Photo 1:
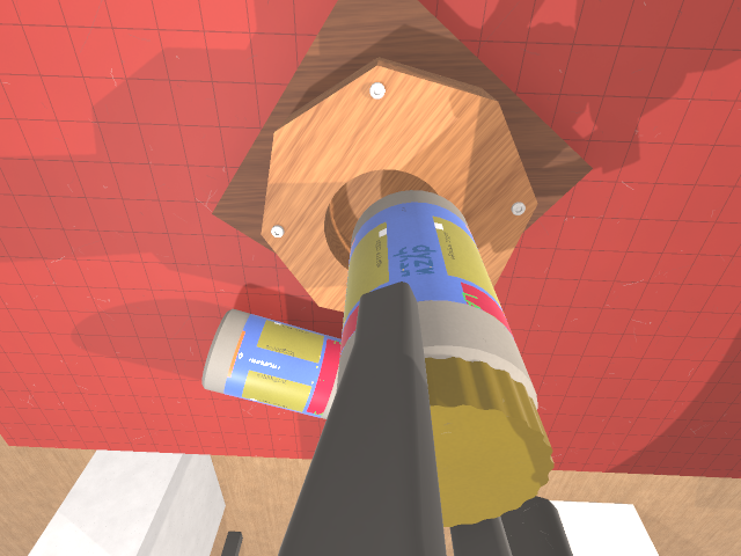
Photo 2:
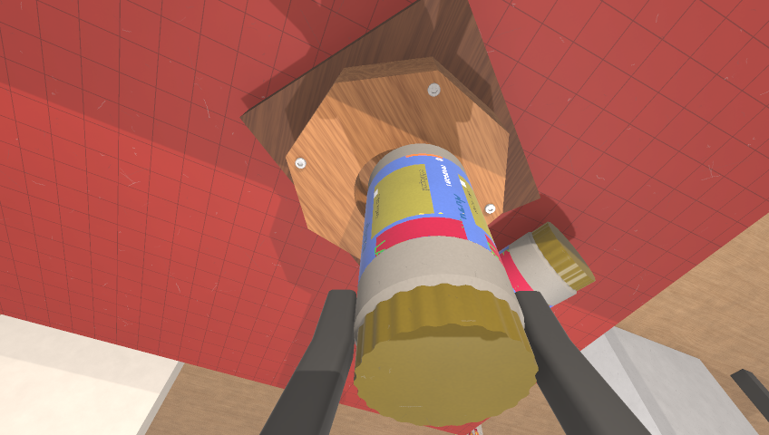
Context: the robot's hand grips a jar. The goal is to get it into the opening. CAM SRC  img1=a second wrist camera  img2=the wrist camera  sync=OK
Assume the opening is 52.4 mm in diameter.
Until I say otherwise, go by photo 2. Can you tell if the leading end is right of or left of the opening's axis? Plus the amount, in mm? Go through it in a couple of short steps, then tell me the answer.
Leading end at [417, 188], opening at [404, 194]
Gap along the axis ≈ 7.3 mm
Pushed straight in, it lands at [416, 181]
Its miss has a component of 13.3 px right
Scale that way ≈ 1.95 px/mm
Offset = 13.3 / 1.95 = 6.8 mm
So: Right, 6.8 mm

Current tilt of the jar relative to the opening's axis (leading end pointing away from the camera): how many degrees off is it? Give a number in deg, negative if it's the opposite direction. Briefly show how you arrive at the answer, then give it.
Leading end at [417, 188]
50 mm back along its center line: [426, 255]
If it were straight, that would be at [423, 256]
The difference has a component of 0.8 px closer to the camera
At about 2.04 px/mm, that's 0.8 / 2.04 = 0.4 mm
Its tail end leans asin(0.4 / 50) = 0° that way
So: 0

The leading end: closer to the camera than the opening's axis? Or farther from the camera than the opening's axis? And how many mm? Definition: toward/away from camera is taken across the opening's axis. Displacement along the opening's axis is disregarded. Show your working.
Photo 2: leading end at [417, 188], opening at [404, 194]
Photo 1: leading end at [410, 243], opening at [385, 230]
Let g be the gap along the axis, d the offset away from photo 2's camera, and s the offset to the right in photo 2
s ≈ 6.8 mm
In photo 2 it looks -3.0 mm out along the axis: 0.52 g + 0.86 d - 0.03 s = -3.0
In photo 1 it looks 9.9 mm across the axis (right is positive): -0.89 d + 0.45 s = 9.9
Solving: g = 7.3 mm, d = -7.7 mm
So: Closer, 7.7 mm

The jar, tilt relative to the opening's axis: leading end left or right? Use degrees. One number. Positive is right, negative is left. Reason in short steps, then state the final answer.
Leading end at [417, 188]
50 mm back along its center line: [426, 255]
If it were straight, that would be at [423, 256]
The difference has a component of 3.6 px right
At about 2.72 px/mm, that's 3.6 / 2.72 = 1.3 mm
Its tail end leans asin(1.3 / 50) = 1° that way, so its leading end points left
So: -1
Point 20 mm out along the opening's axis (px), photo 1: [386, 253]
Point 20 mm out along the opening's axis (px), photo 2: [404, 216]
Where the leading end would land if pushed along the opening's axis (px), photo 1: [409, 235]
